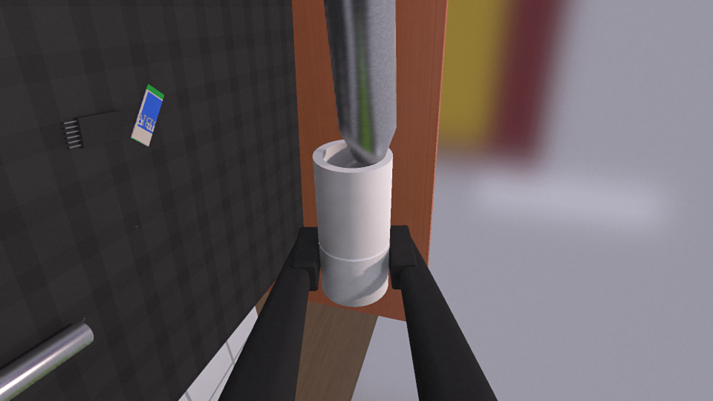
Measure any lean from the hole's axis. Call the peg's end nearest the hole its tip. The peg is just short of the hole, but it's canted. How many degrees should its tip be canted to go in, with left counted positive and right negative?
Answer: +3.5°

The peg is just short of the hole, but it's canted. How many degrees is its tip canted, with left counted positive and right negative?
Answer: -3.5°

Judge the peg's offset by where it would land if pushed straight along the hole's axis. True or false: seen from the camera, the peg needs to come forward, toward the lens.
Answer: False

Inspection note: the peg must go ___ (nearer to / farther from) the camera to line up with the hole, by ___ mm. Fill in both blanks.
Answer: Farther from, 2.0 mm

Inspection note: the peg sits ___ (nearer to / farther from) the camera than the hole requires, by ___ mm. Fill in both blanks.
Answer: Nearer to, 2.0 mm

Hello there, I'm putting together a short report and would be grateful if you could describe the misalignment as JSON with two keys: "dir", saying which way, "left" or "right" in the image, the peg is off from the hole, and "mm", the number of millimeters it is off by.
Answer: {"dir": "right", "mm": 4.4}

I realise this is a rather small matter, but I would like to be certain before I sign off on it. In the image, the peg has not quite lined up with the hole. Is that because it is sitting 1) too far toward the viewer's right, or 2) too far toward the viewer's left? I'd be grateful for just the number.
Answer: 1

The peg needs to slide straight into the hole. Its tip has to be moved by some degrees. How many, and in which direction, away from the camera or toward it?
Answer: 10.9 degrees, toward the camera.

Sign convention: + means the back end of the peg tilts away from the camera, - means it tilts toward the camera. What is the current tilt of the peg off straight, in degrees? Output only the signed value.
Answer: -10.9

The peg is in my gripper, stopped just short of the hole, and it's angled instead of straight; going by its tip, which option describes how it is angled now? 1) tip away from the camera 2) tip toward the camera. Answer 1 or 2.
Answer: 1
